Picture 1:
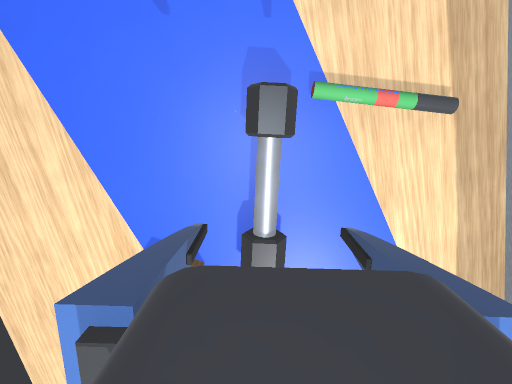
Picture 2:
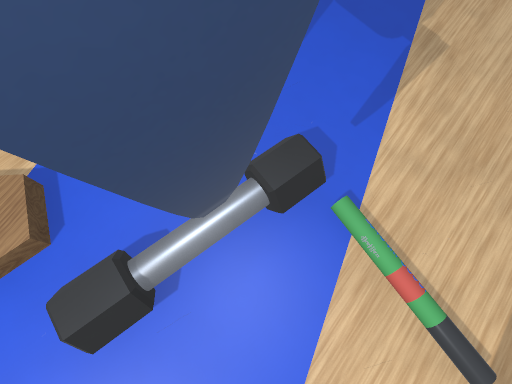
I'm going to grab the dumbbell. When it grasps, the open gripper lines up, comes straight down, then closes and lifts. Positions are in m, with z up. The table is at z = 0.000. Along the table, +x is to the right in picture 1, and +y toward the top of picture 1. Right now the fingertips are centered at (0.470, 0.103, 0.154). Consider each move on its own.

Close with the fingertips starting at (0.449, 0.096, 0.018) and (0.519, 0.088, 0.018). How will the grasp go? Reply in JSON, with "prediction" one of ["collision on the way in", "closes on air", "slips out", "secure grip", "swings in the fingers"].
{"prediction": "secure grip"}

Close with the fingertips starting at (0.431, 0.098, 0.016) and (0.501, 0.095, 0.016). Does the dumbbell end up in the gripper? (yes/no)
yes

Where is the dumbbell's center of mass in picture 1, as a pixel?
(267, 186)

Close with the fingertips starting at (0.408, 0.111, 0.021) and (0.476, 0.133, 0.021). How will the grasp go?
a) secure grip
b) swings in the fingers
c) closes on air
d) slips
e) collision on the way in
e

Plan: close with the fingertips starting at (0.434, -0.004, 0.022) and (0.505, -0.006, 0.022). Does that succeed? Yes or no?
No

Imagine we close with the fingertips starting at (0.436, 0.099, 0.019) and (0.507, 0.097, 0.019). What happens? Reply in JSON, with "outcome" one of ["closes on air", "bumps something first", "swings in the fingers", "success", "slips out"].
{"outcome": "success"}

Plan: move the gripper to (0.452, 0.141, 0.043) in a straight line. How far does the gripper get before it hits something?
All the way

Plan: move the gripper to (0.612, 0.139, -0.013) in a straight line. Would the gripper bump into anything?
Yes
